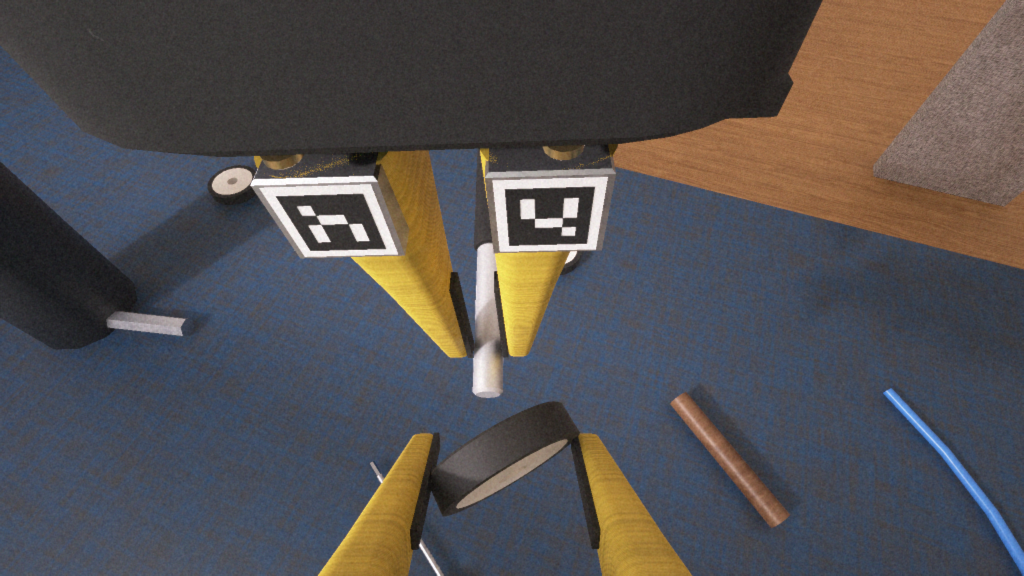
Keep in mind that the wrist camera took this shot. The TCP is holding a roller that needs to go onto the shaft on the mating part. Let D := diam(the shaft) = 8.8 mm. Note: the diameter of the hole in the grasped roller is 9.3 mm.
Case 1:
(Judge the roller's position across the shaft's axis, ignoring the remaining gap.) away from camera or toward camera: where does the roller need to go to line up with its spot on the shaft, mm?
toward camera, 5 mm

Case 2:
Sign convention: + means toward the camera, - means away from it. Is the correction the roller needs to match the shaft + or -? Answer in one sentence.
The correction is +.

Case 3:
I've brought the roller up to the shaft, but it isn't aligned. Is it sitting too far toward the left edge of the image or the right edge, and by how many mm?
The right edge, 3 mm

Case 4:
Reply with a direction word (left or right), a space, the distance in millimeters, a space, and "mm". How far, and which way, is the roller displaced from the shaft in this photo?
right 3 mm

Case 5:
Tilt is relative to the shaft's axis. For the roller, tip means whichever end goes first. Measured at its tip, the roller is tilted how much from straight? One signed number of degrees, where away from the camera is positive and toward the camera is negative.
+2°

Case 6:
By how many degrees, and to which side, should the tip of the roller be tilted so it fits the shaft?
29° to the right

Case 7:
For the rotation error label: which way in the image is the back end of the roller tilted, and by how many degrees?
Right, 29°

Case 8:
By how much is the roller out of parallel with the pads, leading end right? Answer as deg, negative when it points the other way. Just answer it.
-29
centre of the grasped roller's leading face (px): [496, 441]
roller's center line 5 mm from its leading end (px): [505, 457]
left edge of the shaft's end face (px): [475, 394]
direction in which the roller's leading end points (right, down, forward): [-0.49, -0.77, 0.42]
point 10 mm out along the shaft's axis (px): [487, 430]
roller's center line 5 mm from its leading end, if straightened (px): [496, 460]
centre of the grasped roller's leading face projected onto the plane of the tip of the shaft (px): [497, 398]
